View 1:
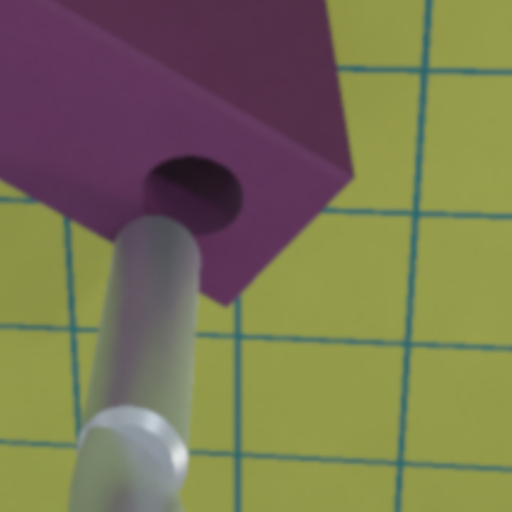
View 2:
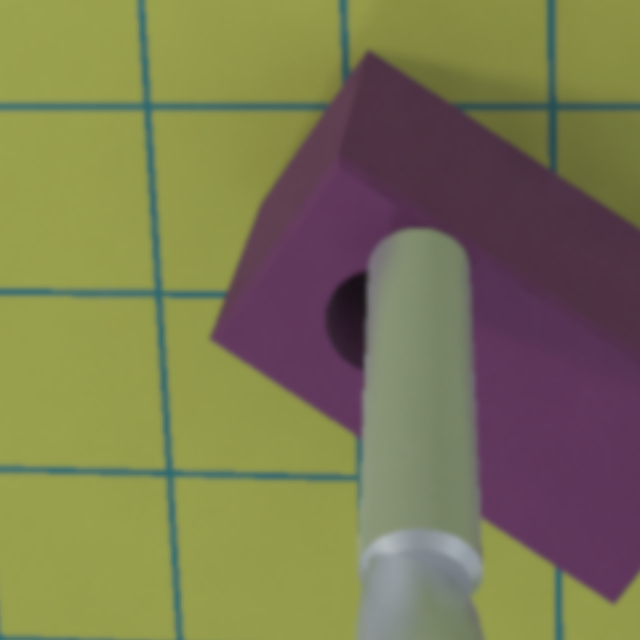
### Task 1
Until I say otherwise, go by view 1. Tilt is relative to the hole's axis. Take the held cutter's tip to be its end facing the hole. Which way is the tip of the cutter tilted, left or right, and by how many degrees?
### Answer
Right, 3 degrees

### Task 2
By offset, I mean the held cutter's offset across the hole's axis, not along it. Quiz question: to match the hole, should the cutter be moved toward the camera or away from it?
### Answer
Toward it

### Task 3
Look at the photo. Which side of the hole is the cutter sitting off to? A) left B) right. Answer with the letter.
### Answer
A

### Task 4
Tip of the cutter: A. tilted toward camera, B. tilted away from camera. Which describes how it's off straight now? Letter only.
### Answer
B

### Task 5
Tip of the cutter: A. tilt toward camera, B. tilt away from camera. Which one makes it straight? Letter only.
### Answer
A
